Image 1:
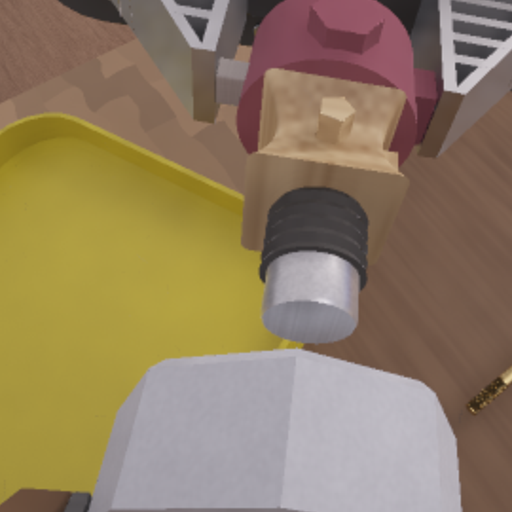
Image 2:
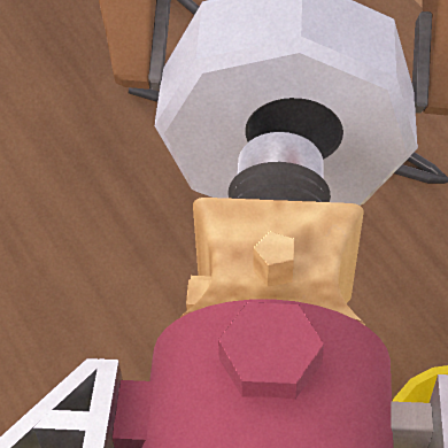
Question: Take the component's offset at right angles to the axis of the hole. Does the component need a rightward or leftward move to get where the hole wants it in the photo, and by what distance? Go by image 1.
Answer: Leftward, 2.3 mm

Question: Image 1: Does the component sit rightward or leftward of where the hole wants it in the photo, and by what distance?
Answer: Rightward, 2.3 mm

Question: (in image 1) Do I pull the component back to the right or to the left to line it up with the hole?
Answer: left

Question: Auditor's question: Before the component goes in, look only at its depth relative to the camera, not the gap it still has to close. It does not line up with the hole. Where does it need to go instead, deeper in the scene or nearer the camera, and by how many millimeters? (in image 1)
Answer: Deeper in the scene, 4.2 mm

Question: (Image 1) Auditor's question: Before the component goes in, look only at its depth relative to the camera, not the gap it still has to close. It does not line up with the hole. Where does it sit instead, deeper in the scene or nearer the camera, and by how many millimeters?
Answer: Nearer the camera, 4.2 mm
